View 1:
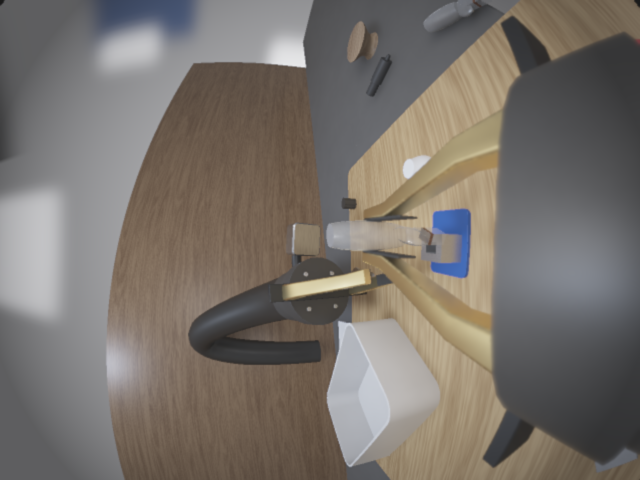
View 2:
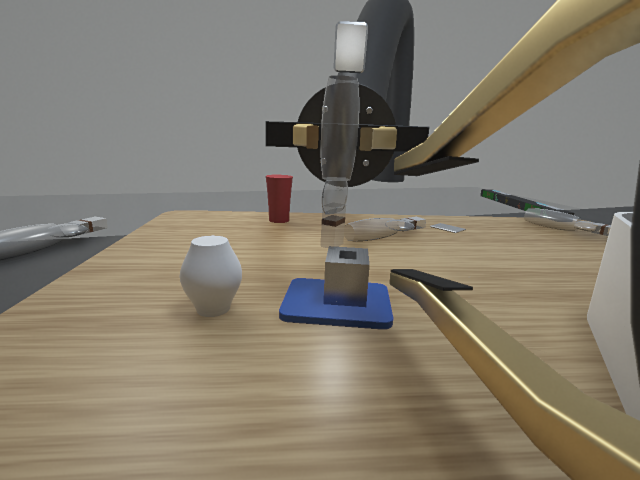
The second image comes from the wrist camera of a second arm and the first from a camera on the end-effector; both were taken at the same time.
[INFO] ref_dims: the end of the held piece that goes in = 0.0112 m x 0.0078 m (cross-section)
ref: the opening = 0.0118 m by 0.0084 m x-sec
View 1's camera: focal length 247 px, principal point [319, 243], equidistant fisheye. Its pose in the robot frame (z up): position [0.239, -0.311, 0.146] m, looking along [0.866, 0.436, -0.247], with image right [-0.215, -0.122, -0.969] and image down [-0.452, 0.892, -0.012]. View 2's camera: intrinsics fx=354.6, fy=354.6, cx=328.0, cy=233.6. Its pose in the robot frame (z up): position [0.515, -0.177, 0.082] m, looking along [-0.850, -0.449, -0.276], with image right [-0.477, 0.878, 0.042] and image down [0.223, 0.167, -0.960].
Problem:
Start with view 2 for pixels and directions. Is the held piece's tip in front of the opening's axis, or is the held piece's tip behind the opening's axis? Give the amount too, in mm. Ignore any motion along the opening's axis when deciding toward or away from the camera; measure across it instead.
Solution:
11.2 mm behind
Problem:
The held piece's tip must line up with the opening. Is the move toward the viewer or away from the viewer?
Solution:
Toward
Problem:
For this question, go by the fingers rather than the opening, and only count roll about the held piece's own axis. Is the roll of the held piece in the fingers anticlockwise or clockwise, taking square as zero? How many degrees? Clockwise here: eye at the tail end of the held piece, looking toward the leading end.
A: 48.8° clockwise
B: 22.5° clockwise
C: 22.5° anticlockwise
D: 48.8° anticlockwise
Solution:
B
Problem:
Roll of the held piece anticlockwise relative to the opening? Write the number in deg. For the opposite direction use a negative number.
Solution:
-22.5
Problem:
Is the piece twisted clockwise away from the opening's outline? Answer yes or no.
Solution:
Yes
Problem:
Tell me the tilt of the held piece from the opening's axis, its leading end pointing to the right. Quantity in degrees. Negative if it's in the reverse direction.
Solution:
-1.1
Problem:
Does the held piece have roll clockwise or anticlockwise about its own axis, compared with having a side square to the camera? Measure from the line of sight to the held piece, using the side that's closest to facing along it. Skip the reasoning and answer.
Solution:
Clockwise
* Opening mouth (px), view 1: [431, 247]
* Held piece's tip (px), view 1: [440, 236]
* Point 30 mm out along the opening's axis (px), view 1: [397, 247]
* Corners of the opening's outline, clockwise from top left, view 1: [426, 241], [436, 242], [435, 253], [425, 252]
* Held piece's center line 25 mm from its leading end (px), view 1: [412, 235]
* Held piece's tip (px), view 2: [331, 245]
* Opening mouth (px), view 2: [347, 254]
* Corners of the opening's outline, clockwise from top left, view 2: [339, 250], [356, 251], [356, 259], [338, 258]
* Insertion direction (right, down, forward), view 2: [-0.04, 0.96, 0.28]
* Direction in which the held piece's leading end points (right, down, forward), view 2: [-0.06, 0.96, 0.28]
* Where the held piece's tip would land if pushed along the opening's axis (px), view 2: [331, 246]
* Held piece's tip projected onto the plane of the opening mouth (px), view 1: [441, 236]
